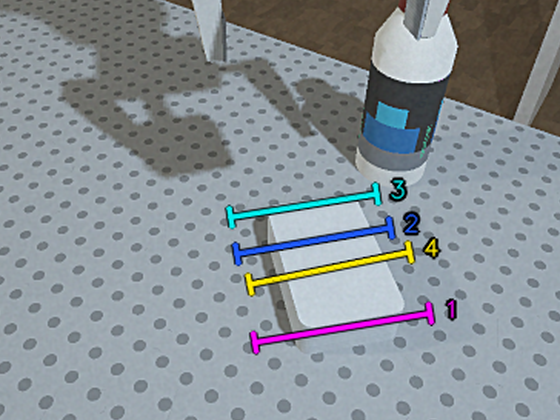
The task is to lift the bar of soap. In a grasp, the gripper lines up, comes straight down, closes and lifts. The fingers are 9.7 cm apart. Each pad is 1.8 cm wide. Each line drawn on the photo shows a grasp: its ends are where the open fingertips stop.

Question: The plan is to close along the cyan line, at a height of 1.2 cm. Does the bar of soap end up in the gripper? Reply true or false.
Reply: false
